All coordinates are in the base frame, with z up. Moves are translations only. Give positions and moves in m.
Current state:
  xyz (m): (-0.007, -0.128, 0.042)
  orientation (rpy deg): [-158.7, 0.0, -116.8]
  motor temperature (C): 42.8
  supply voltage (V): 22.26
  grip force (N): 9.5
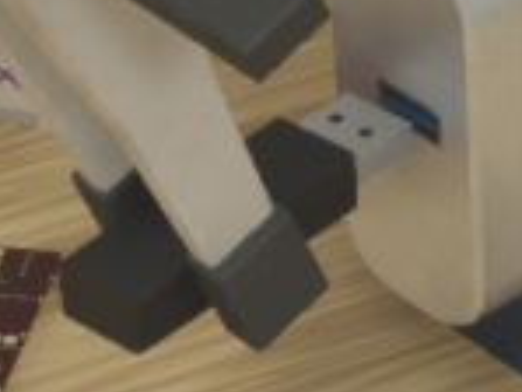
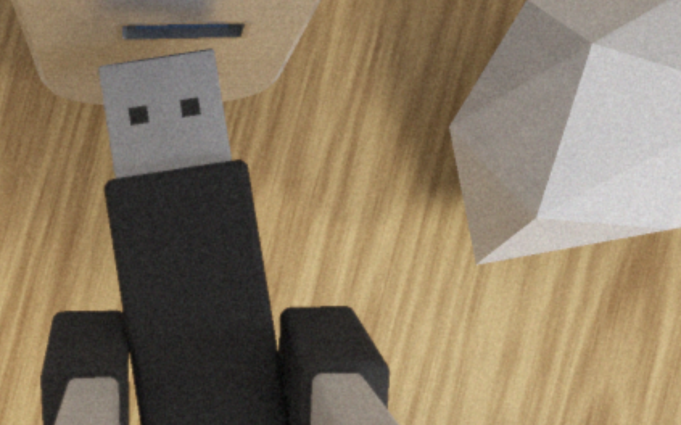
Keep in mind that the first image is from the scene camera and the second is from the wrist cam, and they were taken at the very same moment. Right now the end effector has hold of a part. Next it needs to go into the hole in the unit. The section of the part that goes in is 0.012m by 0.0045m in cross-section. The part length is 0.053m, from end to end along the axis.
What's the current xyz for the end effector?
(-0.007, -0.128, 0.042)
